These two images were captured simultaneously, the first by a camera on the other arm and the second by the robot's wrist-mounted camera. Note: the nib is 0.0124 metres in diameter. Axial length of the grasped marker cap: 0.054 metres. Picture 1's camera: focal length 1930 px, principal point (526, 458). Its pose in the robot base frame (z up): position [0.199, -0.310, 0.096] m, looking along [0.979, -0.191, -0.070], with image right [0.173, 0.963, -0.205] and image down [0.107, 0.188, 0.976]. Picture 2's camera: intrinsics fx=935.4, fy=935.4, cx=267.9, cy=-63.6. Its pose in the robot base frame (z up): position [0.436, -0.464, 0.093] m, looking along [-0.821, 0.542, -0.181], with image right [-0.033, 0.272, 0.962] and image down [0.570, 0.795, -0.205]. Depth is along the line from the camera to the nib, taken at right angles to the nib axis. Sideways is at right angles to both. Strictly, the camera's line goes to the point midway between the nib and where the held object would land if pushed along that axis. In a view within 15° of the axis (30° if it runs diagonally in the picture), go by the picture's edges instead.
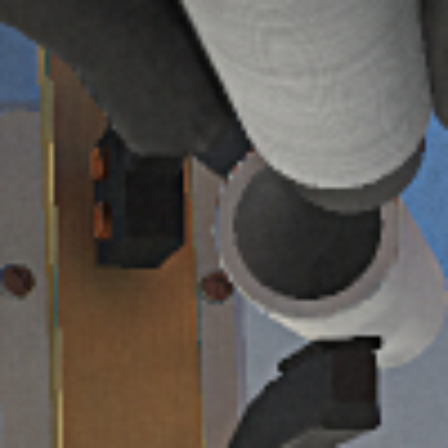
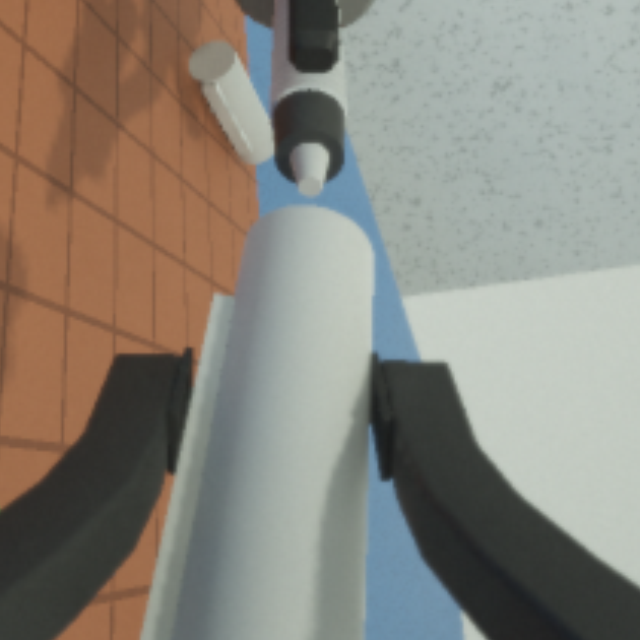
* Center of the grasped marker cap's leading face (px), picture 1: (307, 226)
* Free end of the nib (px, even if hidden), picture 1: (358, 164)
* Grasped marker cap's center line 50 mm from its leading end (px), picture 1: (371, 293)
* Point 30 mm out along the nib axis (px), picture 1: (386, 254)
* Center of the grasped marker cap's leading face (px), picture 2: (308, 253)
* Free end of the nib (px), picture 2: (310, 186)
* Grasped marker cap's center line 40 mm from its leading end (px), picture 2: (273, 580)
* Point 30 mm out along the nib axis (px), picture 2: (313, 348)
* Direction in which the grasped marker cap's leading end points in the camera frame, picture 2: [0.12, -0.45, 0.89]
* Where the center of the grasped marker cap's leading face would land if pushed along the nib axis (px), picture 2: (306, 153)
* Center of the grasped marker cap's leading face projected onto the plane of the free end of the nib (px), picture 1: (278, 161)
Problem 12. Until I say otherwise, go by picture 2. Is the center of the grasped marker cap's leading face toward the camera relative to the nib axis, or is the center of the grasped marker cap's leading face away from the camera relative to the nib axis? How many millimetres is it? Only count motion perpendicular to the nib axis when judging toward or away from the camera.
Toward, 6.3 mm
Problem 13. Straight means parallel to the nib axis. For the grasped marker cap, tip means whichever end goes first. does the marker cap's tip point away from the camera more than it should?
no
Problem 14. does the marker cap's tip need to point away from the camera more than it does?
yes
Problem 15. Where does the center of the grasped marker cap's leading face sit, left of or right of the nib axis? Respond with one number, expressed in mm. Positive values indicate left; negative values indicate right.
0.5
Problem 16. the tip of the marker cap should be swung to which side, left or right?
left
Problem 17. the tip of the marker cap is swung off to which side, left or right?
right
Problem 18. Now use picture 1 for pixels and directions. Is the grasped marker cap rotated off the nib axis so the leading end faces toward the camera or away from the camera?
Toward
